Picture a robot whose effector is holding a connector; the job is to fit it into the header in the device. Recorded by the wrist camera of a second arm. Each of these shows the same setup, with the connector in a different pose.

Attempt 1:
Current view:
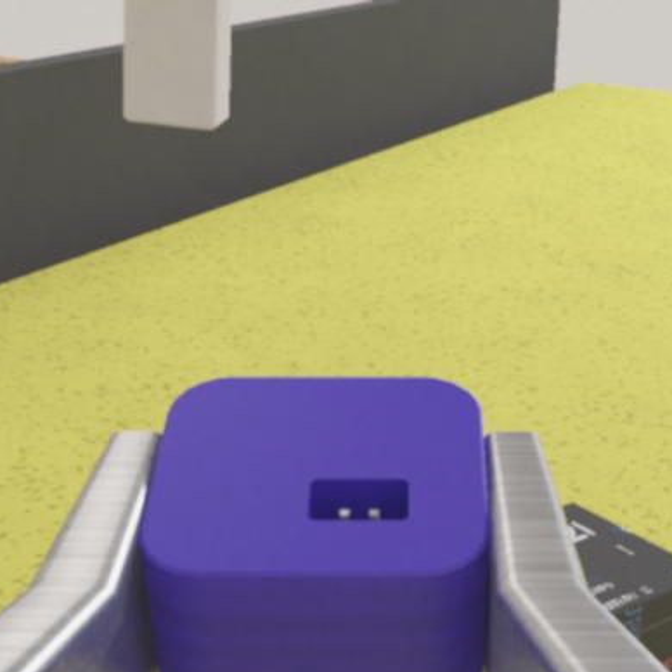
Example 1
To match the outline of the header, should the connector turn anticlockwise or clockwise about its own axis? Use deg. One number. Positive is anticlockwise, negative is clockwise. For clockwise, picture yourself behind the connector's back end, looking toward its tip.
9
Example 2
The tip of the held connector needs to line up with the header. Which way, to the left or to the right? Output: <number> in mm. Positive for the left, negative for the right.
-13
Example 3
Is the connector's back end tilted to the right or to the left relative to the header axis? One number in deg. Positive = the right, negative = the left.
6
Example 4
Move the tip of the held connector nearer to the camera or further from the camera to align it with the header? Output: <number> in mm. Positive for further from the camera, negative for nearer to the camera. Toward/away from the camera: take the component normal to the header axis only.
-23
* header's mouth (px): [358, 499]
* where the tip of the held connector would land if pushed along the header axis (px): [202, 357]

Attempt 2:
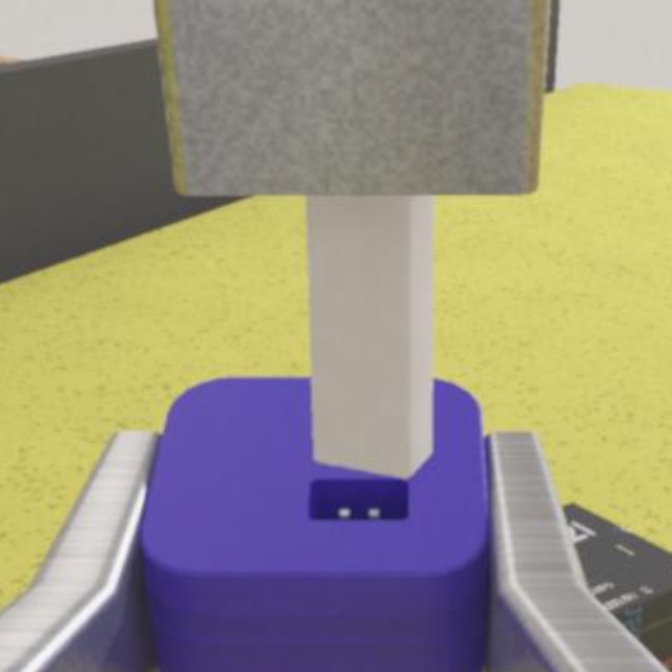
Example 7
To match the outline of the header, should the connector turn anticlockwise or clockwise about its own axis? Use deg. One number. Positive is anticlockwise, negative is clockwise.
22
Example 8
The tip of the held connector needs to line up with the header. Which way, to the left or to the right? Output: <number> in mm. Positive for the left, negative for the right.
1
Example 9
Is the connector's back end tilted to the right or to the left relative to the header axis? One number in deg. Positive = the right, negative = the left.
1
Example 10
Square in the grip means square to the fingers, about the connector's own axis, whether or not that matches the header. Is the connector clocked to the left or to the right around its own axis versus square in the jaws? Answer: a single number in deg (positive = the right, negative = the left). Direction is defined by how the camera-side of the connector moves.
-22
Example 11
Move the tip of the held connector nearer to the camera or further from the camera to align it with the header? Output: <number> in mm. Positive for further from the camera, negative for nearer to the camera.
7
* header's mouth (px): [358, 499]
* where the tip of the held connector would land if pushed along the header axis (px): [375, 556]

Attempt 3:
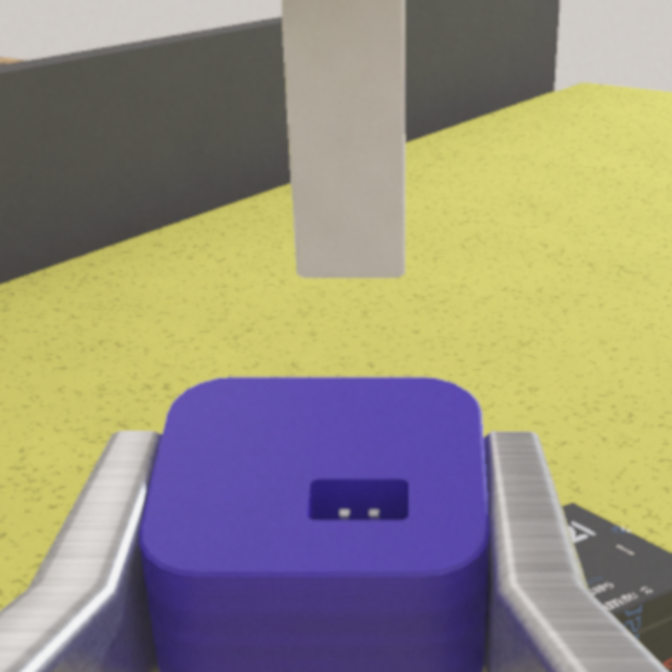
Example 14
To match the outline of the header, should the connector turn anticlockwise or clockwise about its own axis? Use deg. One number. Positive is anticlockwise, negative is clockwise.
0
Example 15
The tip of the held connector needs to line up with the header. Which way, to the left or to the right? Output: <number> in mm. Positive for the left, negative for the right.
0
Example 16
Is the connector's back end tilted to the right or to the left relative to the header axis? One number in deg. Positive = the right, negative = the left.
0
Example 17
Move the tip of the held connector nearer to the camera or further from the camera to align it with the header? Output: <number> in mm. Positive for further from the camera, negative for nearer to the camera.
0
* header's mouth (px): [358, 499]
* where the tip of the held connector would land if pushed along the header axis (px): [358, 499]

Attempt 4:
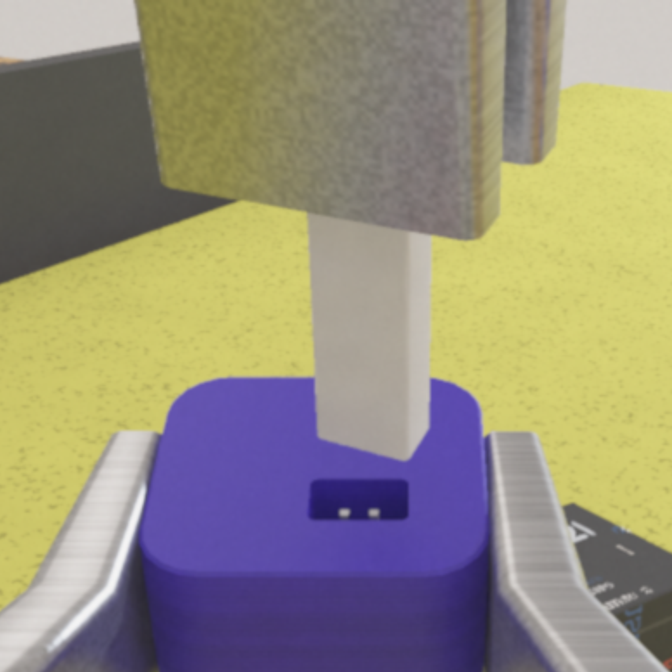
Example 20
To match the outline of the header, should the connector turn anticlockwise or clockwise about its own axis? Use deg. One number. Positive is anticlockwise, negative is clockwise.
22
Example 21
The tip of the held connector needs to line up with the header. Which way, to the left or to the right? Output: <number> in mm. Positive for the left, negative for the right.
1
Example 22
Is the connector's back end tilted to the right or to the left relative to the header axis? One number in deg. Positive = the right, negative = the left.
0
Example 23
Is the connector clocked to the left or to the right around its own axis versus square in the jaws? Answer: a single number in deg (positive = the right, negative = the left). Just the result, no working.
0
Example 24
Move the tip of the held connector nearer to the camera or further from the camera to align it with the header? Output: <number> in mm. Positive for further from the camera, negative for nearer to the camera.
0
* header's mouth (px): [358, 499]
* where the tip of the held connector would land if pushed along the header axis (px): [374, 501]

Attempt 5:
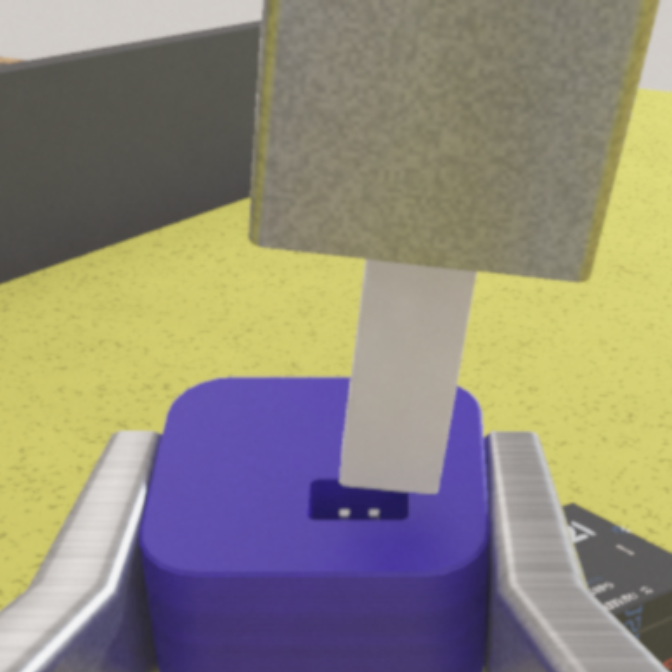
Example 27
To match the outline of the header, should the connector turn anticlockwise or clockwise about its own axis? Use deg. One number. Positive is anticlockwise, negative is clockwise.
0
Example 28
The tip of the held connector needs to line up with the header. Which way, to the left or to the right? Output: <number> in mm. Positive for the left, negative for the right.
3
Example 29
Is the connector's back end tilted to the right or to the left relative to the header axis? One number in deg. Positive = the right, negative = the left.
7
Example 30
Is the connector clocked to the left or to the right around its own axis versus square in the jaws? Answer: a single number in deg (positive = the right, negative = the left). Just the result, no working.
0
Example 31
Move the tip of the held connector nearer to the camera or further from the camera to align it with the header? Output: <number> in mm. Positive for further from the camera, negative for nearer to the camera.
1
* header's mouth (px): [358, 499]
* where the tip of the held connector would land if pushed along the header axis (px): [389, 508]

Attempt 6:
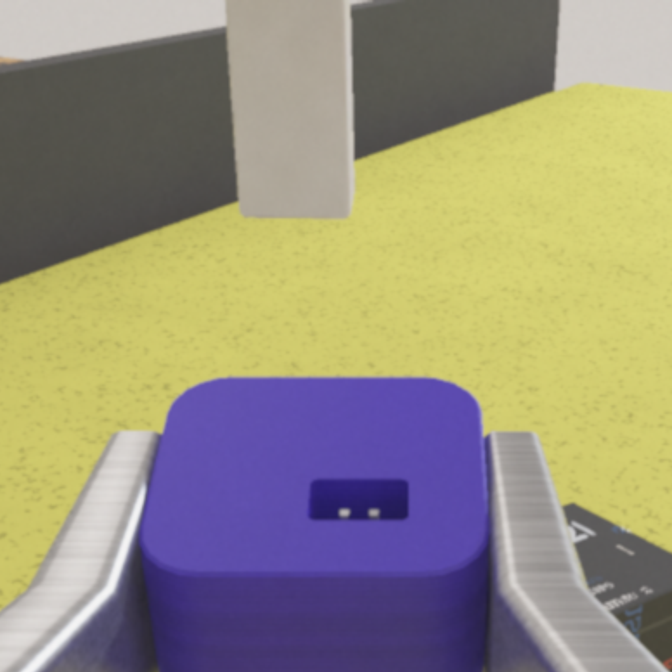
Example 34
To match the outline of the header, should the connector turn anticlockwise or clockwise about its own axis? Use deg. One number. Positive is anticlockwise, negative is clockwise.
2
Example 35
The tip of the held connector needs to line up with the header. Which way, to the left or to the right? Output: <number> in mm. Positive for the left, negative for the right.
-4
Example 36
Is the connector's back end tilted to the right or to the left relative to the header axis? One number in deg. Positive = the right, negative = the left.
0
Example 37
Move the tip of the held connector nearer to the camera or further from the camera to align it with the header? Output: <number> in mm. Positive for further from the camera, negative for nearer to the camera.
-1
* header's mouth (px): [358, 499]
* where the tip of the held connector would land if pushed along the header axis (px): [313, 495]

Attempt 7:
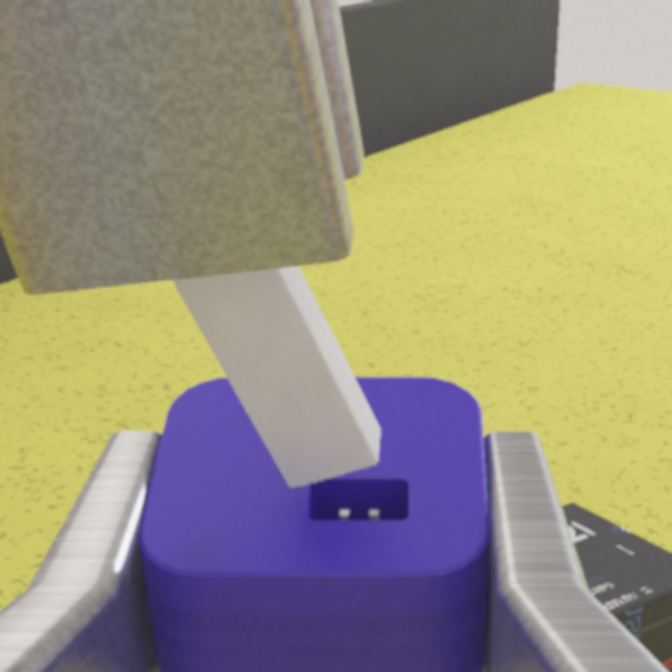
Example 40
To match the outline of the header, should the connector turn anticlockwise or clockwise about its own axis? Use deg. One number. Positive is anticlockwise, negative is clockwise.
2
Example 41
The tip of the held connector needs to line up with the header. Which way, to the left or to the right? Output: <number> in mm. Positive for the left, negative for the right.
-2
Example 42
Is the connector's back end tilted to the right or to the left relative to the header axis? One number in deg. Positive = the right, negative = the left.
-21
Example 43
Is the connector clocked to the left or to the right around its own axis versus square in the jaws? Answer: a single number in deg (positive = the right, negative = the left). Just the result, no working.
0
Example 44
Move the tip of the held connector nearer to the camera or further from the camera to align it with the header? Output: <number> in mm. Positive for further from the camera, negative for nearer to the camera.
-1
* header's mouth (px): [358, 499]
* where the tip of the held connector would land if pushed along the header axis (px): [337, 491]

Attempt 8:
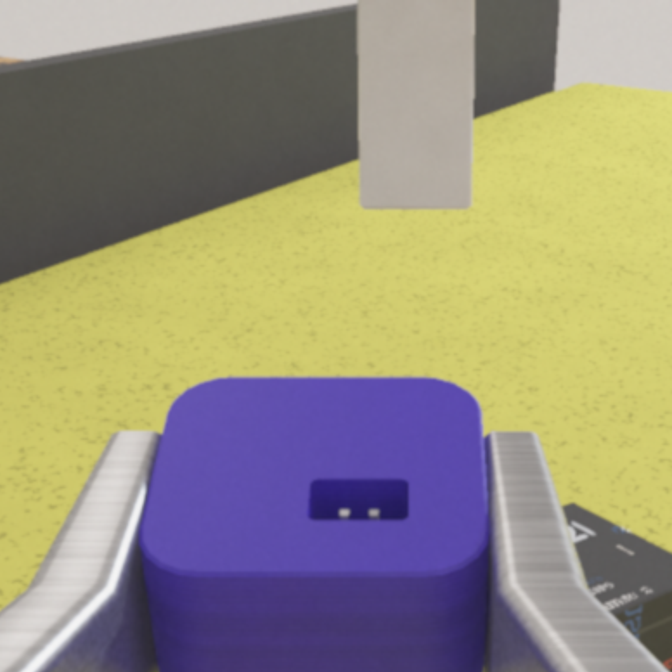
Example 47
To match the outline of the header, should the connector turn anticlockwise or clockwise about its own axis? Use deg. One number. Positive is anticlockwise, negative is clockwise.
0
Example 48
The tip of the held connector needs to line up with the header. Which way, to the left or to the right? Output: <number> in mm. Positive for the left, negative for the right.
5
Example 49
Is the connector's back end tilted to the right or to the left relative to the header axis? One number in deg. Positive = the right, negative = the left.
1
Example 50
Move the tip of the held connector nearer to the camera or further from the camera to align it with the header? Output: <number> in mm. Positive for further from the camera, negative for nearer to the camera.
0
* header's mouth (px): [358, 499]
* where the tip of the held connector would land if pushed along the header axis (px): [415, 501]
